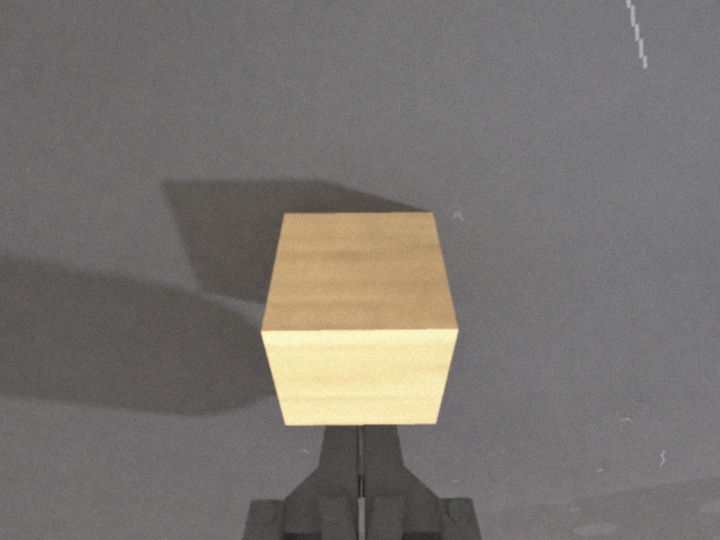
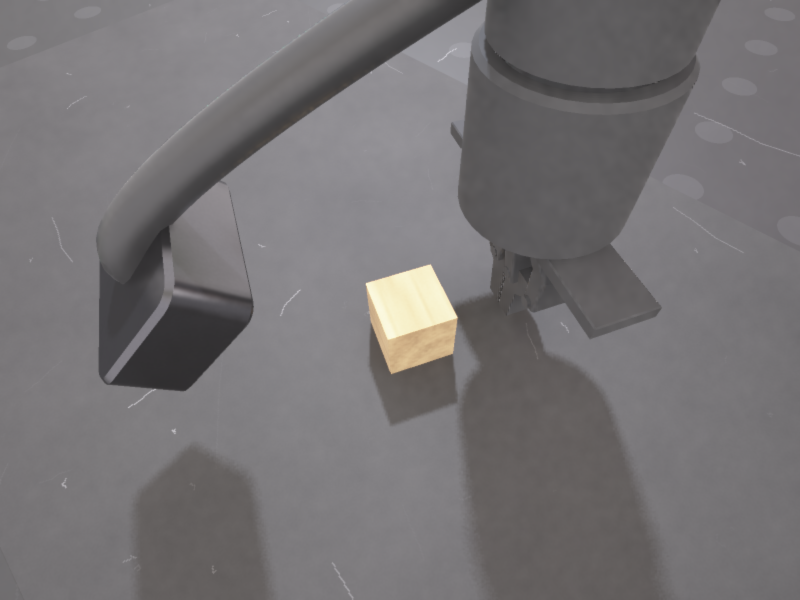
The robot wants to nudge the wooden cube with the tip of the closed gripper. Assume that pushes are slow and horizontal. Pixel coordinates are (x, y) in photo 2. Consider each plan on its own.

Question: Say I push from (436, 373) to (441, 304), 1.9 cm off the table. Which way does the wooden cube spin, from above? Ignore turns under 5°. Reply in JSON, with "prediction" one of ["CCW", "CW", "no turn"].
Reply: {"prediction": "CCW"}

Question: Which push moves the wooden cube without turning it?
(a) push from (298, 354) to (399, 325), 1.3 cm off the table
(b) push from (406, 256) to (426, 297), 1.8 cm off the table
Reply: (a)

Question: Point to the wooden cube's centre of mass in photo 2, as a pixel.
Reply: (410, 319)
